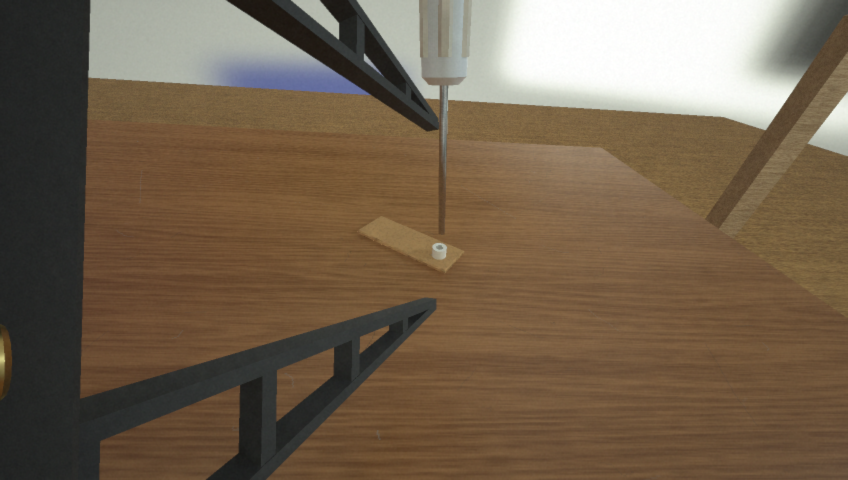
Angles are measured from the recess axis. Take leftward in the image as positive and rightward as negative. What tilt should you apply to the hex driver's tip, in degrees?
4.7°
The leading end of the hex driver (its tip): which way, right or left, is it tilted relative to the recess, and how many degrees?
Right, 4.7°
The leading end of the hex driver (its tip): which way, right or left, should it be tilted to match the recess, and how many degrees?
Left, 4.7°
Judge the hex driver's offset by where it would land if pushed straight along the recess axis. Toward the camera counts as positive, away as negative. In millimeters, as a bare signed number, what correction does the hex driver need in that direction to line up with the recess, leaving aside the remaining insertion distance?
2
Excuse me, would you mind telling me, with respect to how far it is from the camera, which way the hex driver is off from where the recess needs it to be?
Too far from the camera
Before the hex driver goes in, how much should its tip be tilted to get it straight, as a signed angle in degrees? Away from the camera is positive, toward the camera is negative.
+5.0°
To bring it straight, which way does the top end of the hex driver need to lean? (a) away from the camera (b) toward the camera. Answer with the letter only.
b
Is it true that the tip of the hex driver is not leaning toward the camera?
No
